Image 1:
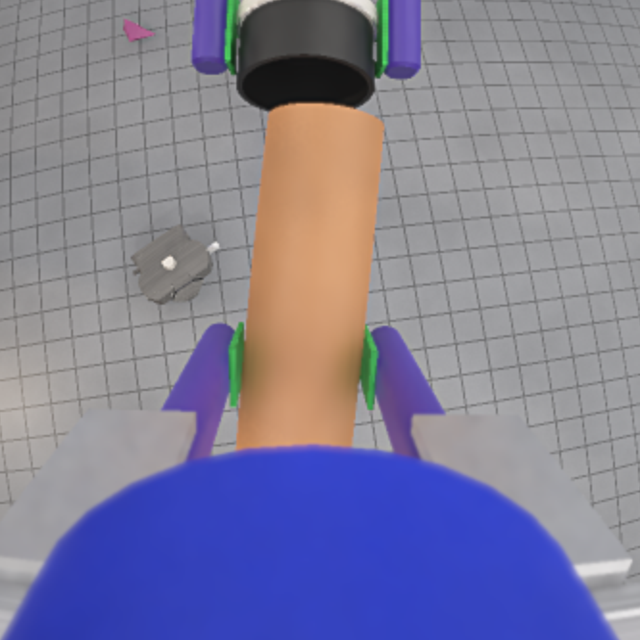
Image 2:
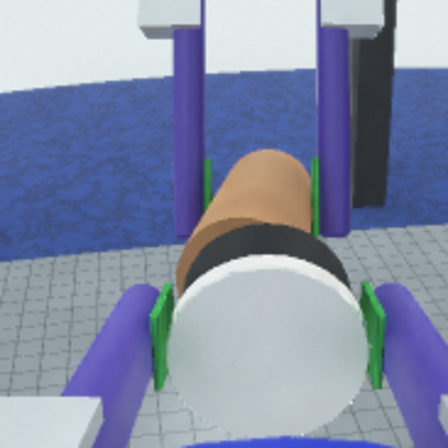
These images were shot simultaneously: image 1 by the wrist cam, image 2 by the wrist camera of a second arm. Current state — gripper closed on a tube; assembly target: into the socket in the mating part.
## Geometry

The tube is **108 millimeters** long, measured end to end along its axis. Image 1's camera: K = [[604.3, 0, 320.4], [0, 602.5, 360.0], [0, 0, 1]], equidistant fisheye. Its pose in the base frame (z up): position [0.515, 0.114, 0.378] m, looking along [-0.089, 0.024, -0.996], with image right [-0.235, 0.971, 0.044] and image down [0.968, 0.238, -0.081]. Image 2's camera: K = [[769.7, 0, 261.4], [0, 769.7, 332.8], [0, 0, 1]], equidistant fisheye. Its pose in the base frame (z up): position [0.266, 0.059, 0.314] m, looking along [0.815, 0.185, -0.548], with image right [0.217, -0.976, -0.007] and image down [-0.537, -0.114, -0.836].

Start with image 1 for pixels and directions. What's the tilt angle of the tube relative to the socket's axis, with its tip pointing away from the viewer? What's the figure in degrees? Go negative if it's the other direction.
-8
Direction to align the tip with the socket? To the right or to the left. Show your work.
Tip at (326, 122), socket at (305, 88)
Gap along the axis ≈ 11.1 mm
Pushed straight in, it lands at (326, 89)
Its miss has a component of 21.3 px to the right
Scale that way ≈ 3.36 px/mm
Offset = 21.3 / 3.36 = 6.3 mm
Final answer: Left
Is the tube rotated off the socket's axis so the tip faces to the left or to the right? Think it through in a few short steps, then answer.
Tip at (326, 122)
50 mm back along its center line: (308, 289)
If it were straight, that would be at (323, 288)
The difference has a component of 14.4 px to the left
At about 3.56 px/mm, that's 14.4 / 3.56 = 4.0 mm
Its back end leans asin(4.0 / 50) = 5° that way, so its tip points to the right
Final answer: Right
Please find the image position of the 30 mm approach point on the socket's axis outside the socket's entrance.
(302, 180)
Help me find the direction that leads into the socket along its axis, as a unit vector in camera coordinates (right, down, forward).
[0.02, -1.00, 0.04]
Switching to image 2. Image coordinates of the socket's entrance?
(266, 301)
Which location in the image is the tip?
(241, 281)
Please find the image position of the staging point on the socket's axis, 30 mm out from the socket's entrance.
(265, 250)
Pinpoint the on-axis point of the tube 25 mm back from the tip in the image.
(250, 253)
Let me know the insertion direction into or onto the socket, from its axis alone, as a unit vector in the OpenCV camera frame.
[0.00, 0.51, -0.86]
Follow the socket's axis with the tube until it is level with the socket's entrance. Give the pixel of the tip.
(240, 302)
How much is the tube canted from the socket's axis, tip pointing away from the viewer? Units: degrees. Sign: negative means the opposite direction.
-8
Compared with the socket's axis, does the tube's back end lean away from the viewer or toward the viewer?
Away
